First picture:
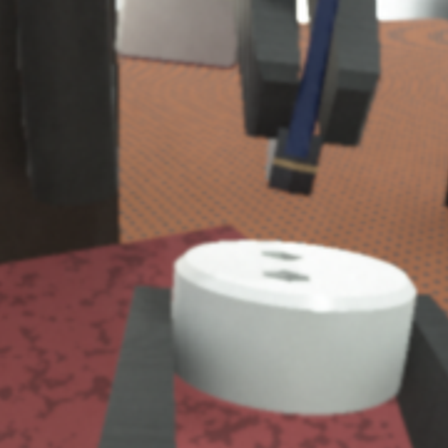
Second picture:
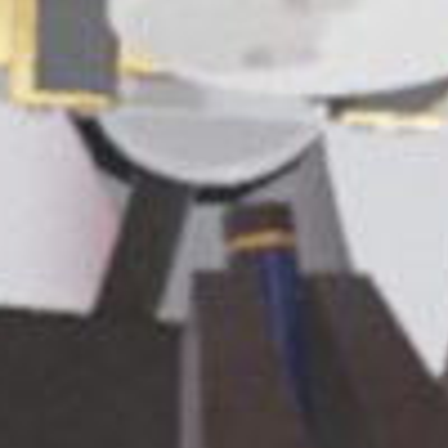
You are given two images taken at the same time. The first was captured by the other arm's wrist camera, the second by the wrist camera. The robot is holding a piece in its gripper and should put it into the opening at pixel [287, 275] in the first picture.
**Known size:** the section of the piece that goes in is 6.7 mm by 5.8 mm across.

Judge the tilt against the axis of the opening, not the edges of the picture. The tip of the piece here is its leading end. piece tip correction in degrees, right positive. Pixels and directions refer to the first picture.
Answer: 7
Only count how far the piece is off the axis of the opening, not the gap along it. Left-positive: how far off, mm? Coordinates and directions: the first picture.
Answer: 1.0 mm
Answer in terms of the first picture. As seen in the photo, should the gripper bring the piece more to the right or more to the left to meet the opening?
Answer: It should bring it more to the right.
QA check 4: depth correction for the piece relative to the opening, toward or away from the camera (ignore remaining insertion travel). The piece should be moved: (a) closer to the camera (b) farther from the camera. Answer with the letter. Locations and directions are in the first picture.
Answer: b
